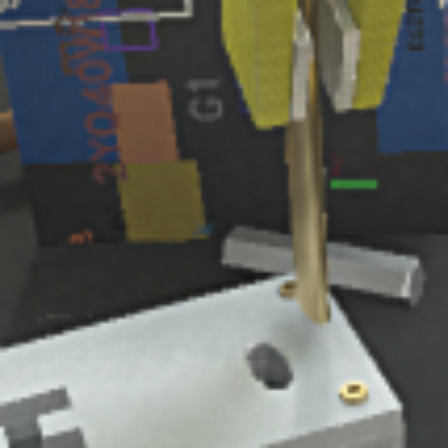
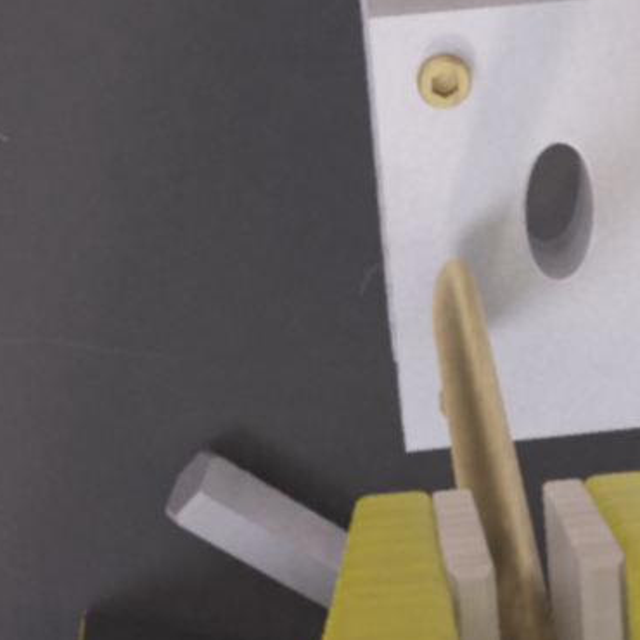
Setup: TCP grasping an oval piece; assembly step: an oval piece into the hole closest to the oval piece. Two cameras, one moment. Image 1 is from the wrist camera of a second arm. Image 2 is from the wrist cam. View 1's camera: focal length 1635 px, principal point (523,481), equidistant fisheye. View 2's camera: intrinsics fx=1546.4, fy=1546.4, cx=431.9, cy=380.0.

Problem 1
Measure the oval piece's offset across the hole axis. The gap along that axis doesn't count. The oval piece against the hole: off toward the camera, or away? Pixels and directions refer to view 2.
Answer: away
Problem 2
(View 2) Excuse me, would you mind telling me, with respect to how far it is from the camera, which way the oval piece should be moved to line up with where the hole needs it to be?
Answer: Nearer the camera
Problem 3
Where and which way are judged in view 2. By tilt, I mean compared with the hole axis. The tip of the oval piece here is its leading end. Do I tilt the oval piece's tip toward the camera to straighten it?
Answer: Yes.
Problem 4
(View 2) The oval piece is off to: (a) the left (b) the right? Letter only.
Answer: a
